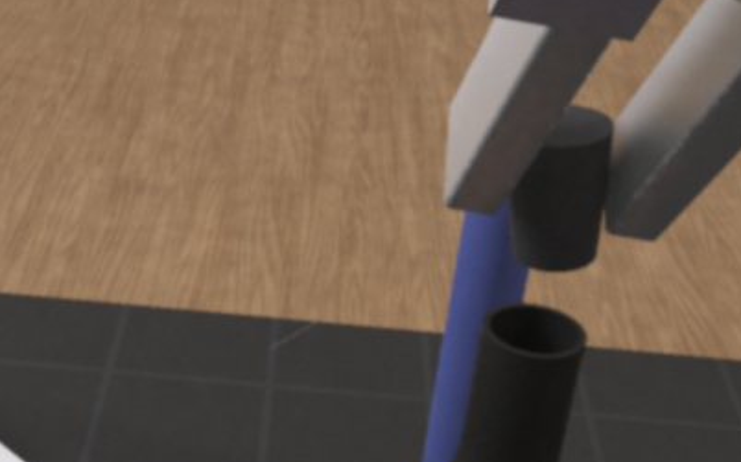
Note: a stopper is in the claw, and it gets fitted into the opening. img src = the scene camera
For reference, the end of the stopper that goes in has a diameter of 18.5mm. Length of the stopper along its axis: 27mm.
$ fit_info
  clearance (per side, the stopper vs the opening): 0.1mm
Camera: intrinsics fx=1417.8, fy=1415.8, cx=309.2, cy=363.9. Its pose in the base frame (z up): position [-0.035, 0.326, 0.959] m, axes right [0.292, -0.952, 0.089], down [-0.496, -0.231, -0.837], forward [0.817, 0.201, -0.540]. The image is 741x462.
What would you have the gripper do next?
Swing the stopper's tail end 8 deg right, pivoting on its bottom. Move the stopper 0.8 mm left and 3.8 mm farther from the camera. Then push it straight in.
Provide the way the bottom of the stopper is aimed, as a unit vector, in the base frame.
[0.04, -0.14, -0.99]
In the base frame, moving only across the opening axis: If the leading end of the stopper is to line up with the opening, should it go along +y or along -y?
+y
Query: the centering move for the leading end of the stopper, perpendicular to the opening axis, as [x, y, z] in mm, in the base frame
[3.8, 1.0, 0.0]
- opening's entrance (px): (534, 329)
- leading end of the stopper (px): (554, 252)
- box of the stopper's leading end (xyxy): [512, 232, 597, 272]
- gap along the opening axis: 20.1 mm
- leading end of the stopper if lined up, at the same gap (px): (552, 243)
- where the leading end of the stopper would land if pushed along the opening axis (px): (536, 339)
